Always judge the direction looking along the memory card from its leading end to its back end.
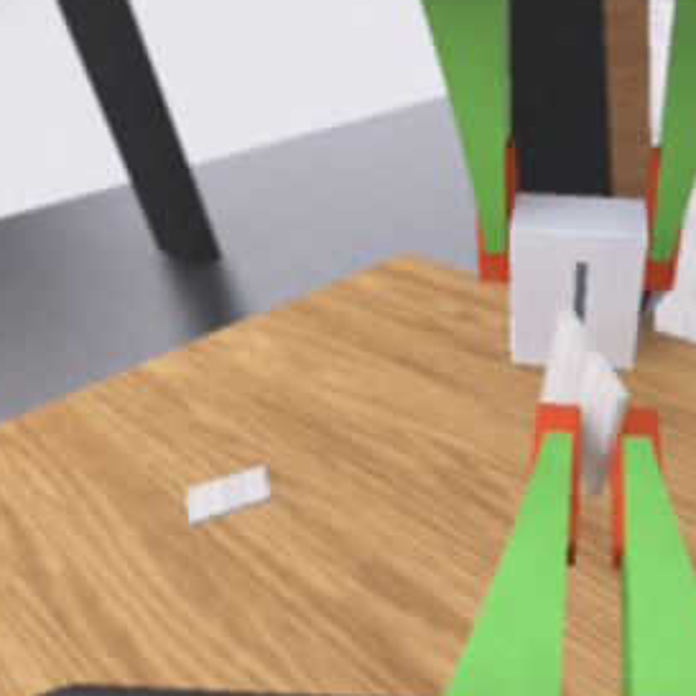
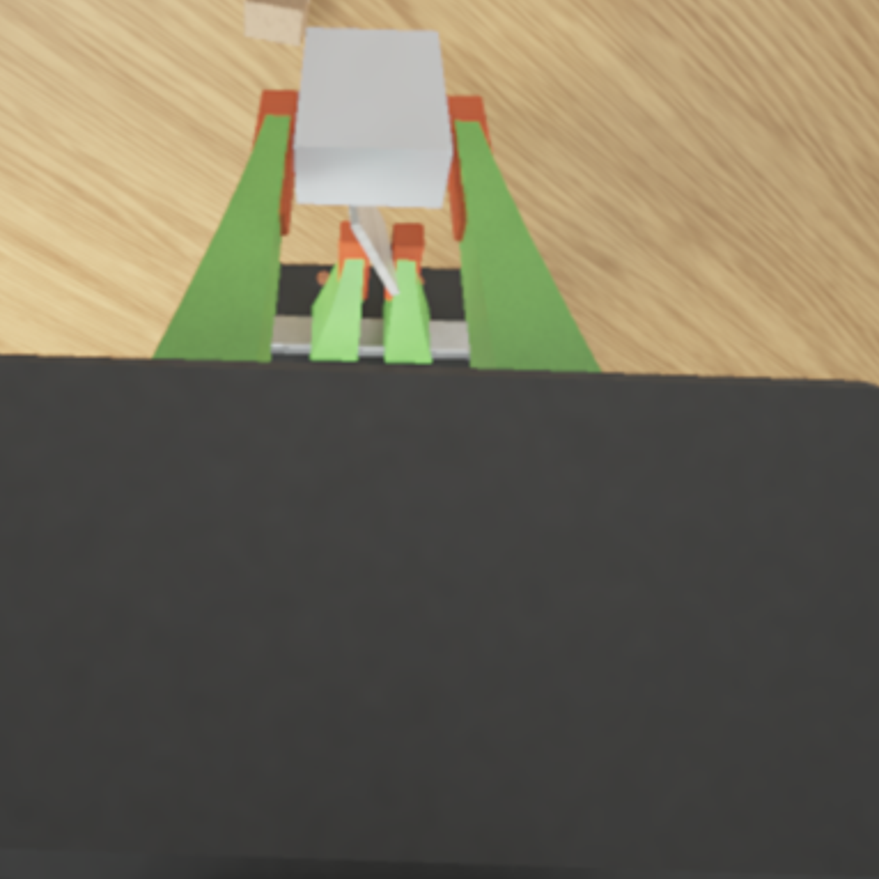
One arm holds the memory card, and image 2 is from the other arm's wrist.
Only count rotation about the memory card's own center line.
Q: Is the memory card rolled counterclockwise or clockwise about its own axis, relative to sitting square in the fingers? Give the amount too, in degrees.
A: Counterclockwise, 8°
